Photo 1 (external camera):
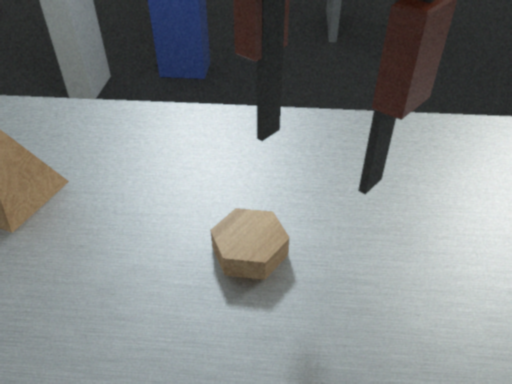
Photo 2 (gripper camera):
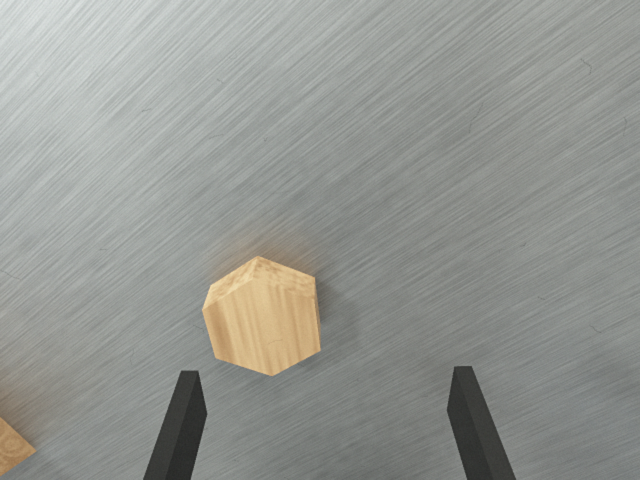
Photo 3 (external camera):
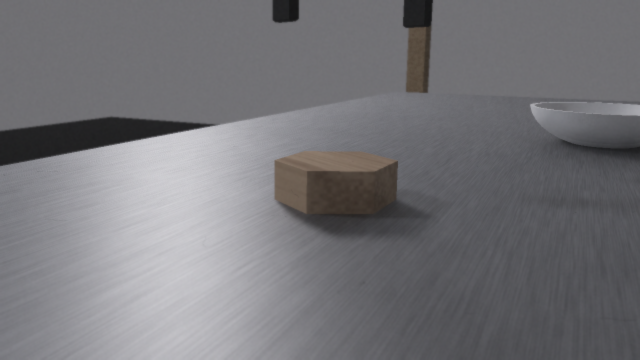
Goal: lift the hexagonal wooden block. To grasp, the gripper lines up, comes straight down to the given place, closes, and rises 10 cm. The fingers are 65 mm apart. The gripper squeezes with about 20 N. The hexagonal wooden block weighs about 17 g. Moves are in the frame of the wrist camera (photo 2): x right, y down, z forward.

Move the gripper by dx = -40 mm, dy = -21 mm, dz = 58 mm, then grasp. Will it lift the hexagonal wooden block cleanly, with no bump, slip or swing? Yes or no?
No

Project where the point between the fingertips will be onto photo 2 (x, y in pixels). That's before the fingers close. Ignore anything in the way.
[221, 286]

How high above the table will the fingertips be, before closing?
11 mm

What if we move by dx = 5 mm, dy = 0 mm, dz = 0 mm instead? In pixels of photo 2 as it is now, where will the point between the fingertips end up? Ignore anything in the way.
[346, 388]

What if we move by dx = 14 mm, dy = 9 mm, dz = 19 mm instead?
[369, 396]

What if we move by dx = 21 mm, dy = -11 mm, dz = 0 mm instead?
[405, 344]

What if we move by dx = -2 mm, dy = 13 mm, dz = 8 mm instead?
[318, 425]

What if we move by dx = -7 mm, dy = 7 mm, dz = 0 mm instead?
[301, 416]

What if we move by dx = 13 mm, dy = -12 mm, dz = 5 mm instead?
[371, 340]
